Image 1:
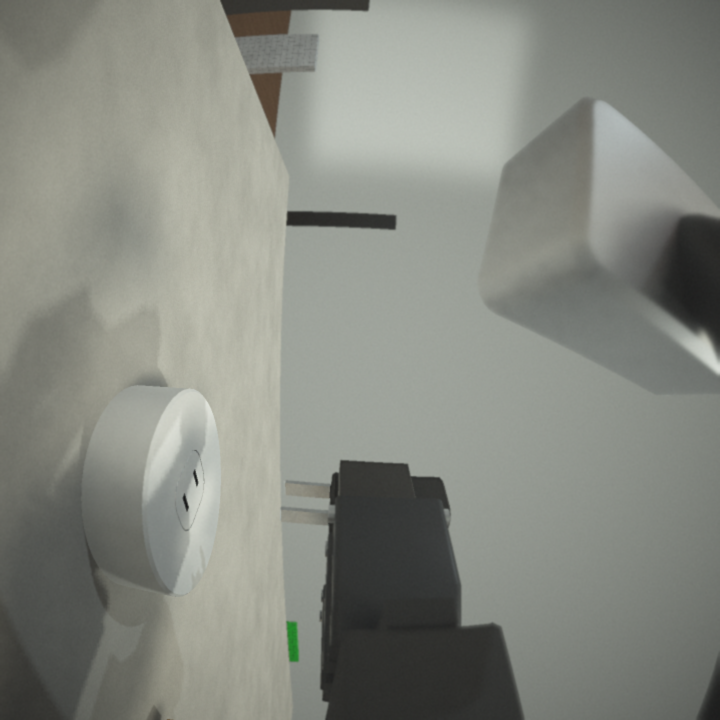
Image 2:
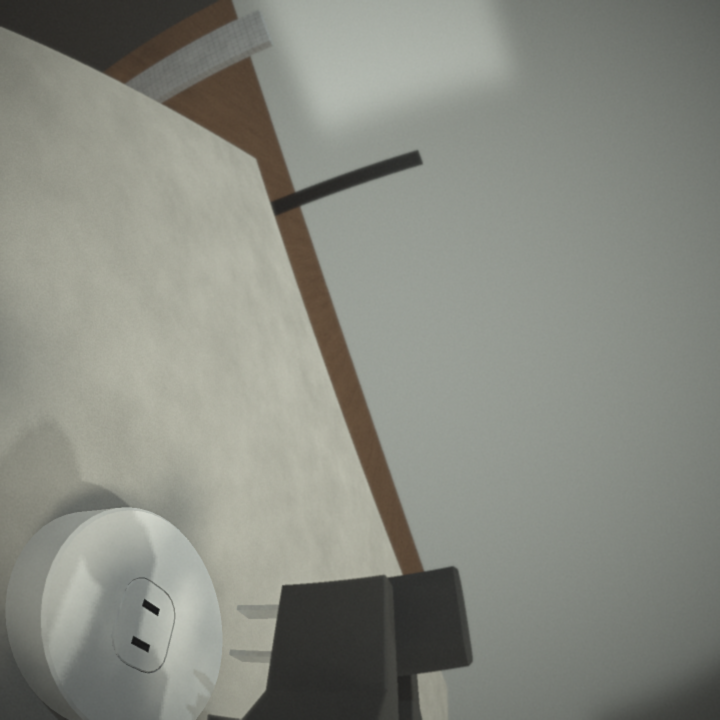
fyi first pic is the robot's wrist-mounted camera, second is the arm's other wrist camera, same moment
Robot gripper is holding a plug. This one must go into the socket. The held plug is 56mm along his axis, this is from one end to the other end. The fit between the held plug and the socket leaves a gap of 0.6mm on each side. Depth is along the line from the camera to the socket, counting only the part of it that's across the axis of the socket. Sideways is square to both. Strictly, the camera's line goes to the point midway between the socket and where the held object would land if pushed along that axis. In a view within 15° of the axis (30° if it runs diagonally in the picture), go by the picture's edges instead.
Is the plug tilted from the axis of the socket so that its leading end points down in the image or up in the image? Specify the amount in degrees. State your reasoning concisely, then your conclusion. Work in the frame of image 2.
Leading end at (238, 633)
50 mm back along its center line: (438, 620)
If it were straight, that would be at (436, 617)
The difference has a component of 2.8 px down in the image
At about 4.27 px/mm, that's 2.8 / 4.27 = 0.7 mm
Its tail end leans asin(0.7 / 50) = 1° that way, so its leading end points up in the image
Answer: up, 1°

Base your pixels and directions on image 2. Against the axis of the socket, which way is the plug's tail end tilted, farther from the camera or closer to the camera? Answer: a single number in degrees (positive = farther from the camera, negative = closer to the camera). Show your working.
If it were straight, the plug would be seen about 56° from end-on
It's seen about 59° from end-on
Its tail end leans 59 - 56 = 3° farther from the camera, so its leading end points closer to the camera
Answer: 3
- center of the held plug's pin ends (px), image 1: (282, 500)
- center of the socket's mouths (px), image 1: (190, 490)
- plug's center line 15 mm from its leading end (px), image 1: (325, 504)
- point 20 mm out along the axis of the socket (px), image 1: (244, 495)
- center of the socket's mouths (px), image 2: (145, 625)
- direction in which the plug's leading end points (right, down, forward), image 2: [-0.96, 0.24, 0.16]
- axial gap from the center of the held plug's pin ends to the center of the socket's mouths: 33.3 mm
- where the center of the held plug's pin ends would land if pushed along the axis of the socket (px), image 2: (147, 627)
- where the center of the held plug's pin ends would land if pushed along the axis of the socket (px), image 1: (191, 492)

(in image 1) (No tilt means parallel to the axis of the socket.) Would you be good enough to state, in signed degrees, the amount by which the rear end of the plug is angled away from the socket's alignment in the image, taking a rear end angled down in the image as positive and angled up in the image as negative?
+2°

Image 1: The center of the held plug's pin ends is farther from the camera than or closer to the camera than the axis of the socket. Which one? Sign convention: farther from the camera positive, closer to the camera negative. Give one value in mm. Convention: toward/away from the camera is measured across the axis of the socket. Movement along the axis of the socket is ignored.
0.5
